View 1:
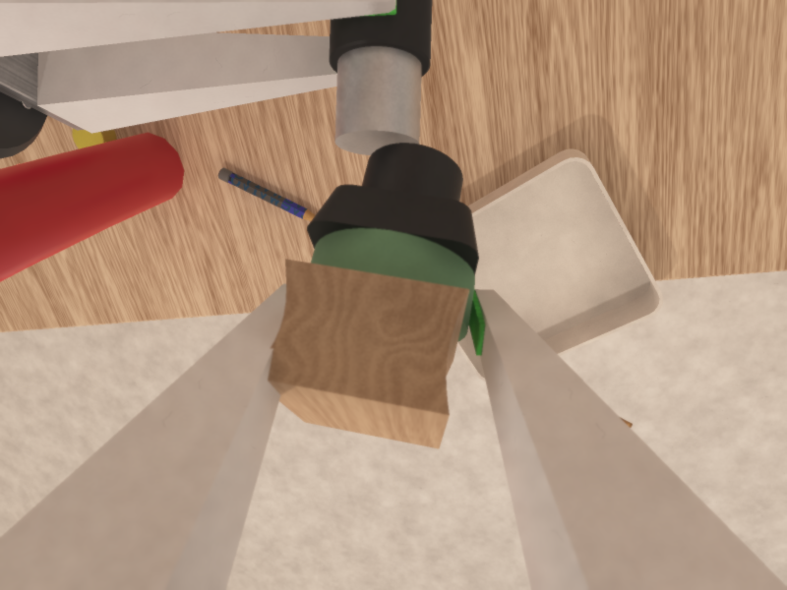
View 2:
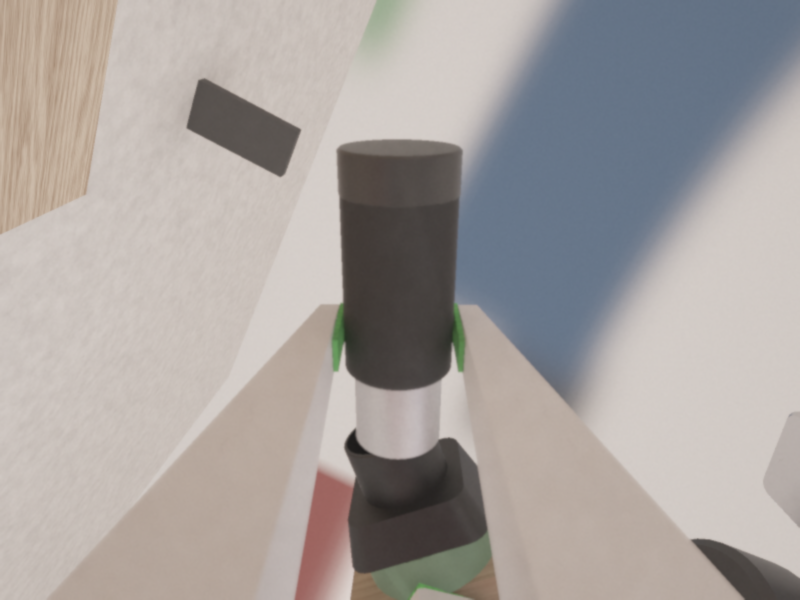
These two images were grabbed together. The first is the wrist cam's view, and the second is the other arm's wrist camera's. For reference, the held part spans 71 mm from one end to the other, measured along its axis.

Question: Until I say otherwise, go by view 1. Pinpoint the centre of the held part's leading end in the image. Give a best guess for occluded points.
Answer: (415, 173)
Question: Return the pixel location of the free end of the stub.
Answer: (377, 144)
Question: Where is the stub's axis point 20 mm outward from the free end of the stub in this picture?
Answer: (375, 215)
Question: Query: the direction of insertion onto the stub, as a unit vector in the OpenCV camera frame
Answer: [0.03, -1.00, 0.03]
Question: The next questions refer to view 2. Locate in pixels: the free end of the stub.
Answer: (398, 431)
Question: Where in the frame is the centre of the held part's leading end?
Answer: (385, 429)
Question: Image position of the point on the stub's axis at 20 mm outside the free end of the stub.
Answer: (397, 487)
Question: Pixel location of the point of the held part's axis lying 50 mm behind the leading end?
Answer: (438, 559)
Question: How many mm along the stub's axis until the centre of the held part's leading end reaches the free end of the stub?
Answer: 7.1 mm
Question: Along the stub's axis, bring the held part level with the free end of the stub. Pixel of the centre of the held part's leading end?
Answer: (385, 409)
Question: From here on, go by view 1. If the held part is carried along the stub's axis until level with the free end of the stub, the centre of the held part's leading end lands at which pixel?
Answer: (415, 148)
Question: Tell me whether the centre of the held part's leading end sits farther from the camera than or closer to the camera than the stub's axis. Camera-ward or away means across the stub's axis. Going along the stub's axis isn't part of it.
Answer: Farther
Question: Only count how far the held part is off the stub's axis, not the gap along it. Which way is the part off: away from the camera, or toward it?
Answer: away
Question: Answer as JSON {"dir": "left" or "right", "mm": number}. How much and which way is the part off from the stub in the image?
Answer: {"dir": "right", "mm": 10.9}
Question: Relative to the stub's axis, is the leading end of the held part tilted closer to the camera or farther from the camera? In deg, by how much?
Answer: Farther, 20 degrees
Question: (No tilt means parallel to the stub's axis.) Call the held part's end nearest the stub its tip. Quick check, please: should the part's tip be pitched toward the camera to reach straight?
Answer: Yes
